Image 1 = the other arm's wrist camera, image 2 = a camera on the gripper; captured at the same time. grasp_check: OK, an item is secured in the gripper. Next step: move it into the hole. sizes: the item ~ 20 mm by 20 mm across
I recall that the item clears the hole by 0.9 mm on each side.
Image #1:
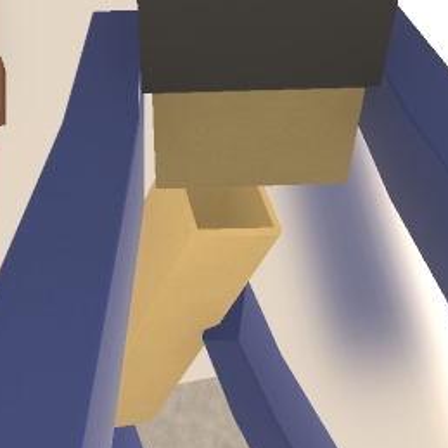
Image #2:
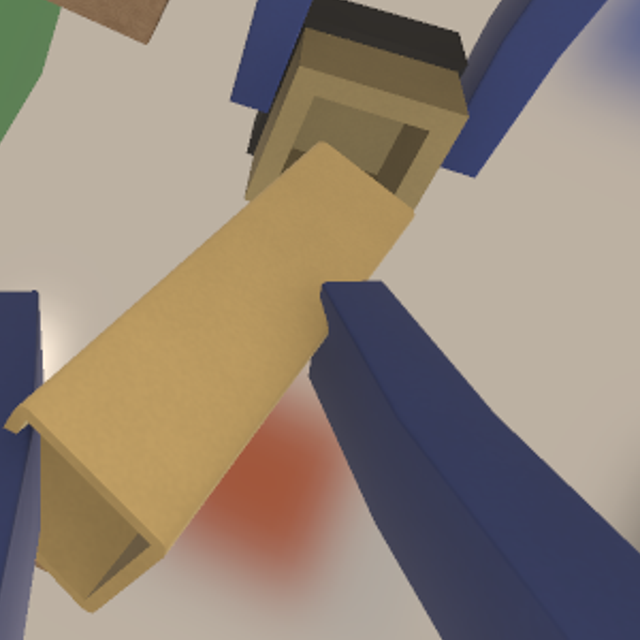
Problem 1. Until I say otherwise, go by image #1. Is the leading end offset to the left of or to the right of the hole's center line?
left
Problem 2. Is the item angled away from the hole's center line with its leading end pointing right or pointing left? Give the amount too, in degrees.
right, 20 deg
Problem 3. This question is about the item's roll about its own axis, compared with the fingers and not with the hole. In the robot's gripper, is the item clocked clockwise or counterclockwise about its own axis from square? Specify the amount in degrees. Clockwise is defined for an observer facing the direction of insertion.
clockwise, 29 deg
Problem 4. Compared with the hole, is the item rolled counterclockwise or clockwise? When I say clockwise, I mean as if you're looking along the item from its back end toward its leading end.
clockwise
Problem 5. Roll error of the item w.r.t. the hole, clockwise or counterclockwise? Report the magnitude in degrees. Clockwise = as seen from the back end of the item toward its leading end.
clockwise, 13 deg
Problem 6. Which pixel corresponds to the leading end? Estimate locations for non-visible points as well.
(223, 190)
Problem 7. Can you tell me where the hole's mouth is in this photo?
(239, 115)
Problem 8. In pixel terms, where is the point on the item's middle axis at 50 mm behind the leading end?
(147, 320)
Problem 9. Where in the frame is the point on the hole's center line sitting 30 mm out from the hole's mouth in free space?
(233, 219)
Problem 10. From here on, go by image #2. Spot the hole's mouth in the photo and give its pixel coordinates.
(347, 161)
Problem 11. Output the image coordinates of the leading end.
(333, 214)
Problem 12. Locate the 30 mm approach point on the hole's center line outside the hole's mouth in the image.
(345, 246)
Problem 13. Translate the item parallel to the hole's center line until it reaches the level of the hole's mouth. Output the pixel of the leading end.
(335, 158)
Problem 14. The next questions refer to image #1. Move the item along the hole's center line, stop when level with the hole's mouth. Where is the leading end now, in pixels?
(226, 115)
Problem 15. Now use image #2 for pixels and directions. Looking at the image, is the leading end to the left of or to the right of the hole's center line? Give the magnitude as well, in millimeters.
left, 2.2 mm
